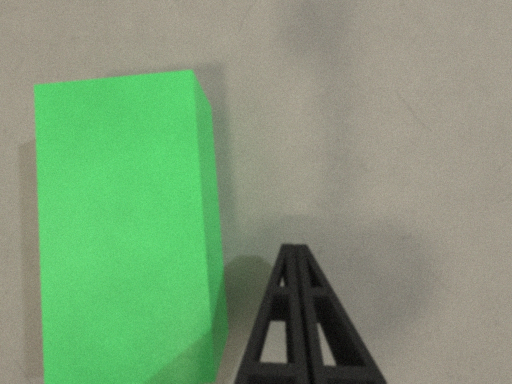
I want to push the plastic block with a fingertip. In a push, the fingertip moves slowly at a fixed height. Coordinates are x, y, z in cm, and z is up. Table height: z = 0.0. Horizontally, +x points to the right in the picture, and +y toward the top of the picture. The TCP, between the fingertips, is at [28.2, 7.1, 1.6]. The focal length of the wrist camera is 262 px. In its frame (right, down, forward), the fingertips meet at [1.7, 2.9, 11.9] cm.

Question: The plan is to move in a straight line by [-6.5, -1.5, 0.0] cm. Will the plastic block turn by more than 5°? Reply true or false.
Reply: true

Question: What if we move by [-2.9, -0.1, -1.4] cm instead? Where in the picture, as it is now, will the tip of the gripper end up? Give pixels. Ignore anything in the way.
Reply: [233, 252]
